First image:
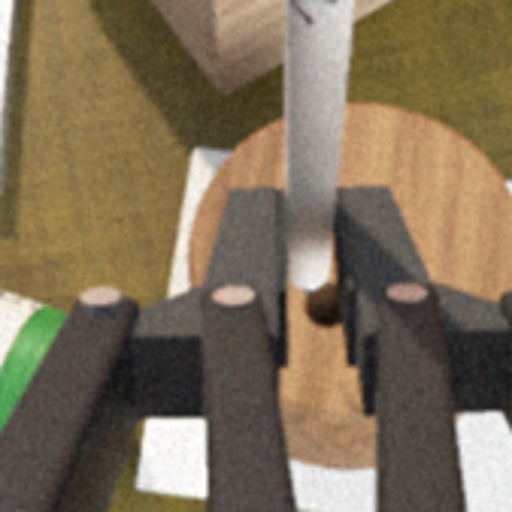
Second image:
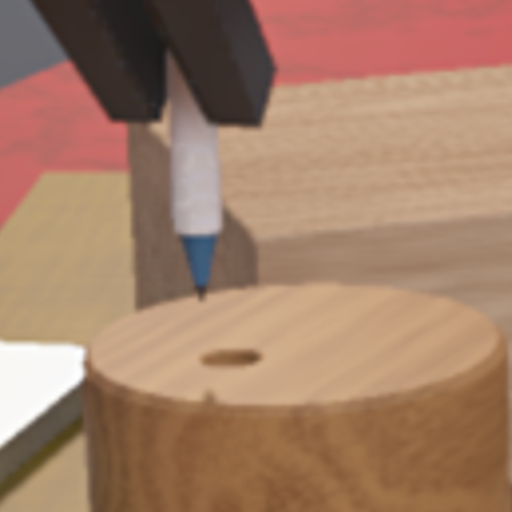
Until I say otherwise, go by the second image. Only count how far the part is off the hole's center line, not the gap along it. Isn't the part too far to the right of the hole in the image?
No
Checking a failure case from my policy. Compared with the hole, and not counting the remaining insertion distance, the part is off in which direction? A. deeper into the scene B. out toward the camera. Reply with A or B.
A
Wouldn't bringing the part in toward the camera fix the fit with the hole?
Yes
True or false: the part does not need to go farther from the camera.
True
